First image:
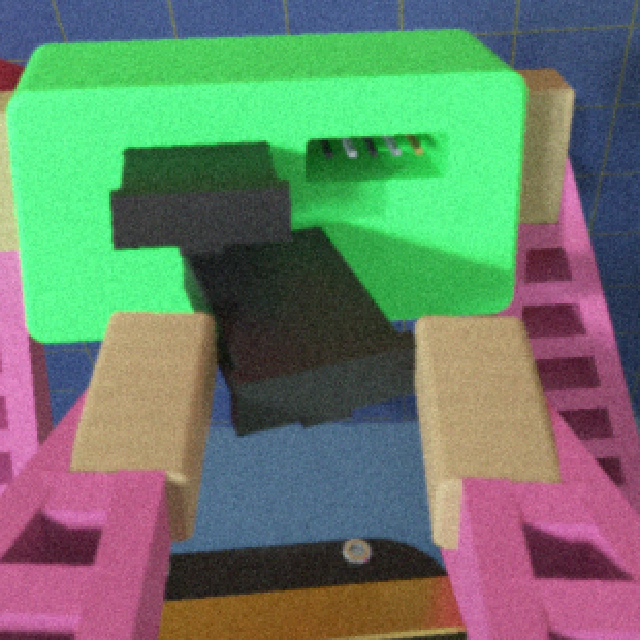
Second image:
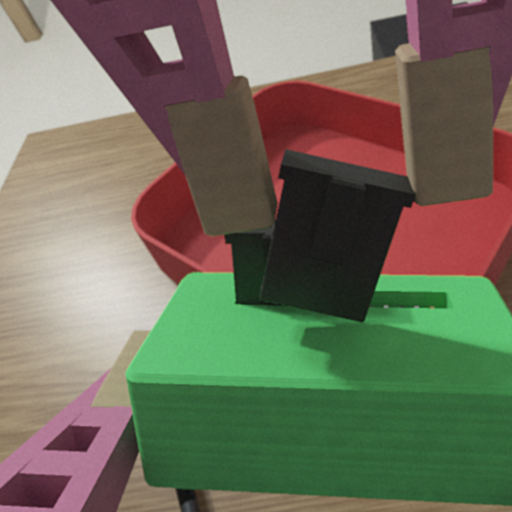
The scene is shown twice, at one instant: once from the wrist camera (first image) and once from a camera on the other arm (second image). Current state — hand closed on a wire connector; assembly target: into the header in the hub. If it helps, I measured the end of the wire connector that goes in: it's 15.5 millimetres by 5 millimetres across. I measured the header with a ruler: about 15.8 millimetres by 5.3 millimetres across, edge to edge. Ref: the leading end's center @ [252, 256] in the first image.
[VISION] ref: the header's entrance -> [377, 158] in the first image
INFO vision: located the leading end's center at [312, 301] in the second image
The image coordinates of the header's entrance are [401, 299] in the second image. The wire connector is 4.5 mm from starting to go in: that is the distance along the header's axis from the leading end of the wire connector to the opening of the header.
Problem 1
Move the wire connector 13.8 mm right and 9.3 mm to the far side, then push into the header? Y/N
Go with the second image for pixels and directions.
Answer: No. Tilt the wire connector's rear end 14 deg left and 6 deg to the far side, pivoting on its leading end. Then make that move, and push it straight in.
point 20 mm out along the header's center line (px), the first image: [423, 242]
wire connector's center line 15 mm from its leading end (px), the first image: [303, 343]
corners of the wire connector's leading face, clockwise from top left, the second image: [263, 280], [363, 302], [364, 324], [258, 301]
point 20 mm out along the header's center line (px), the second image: [407, 183]
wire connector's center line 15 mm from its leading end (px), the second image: [336, 214]
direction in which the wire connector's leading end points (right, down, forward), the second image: [-0.20, 0.87, 0.45]
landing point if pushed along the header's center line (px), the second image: [313, 327]
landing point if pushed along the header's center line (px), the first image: [249, 237]
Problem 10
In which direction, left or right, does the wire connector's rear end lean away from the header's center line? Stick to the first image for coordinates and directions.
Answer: right
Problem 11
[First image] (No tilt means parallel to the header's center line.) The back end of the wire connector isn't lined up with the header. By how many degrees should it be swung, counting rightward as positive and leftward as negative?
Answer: -11°
